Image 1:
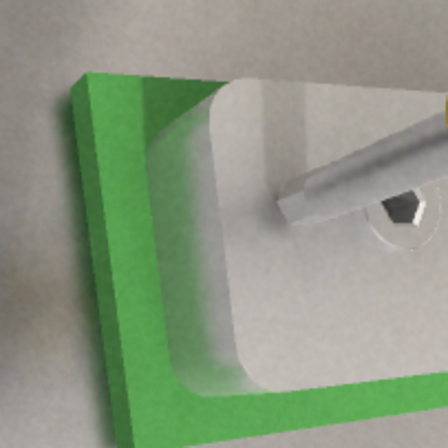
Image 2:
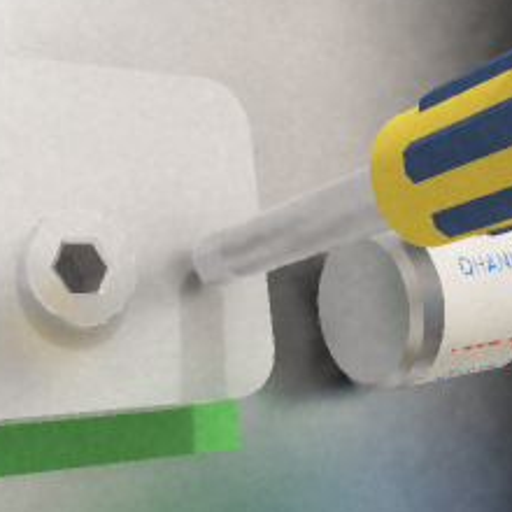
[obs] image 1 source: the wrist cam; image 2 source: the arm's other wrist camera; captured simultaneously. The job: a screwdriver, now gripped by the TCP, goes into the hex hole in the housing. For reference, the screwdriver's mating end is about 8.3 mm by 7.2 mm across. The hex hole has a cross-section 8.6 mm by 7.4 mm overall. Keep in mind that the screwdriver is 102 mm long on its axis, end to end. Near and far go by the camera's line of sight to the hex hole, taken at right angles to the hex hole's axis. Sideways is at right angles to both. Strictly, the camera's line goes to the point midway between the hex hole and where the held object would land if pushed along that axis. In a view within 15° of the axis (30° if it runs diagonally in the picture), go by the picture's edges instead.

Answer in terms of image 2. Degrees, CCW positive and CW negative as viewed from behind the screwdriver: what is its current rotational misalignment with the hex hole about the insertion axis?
-6°
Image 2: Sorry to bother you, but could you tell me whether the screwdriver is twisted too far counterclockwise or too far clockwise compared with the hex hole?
Clockwise
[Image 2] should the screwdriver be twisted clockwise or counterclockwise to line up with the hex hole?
counterclockwise
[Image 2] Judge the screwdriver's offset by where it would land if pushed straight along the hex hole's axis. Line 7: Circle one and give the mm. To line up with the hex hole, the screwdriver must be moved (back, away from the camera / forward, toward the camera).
Forward, toward the camera, 21 mm
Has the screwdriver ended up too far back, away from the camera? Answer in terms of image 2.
Yes
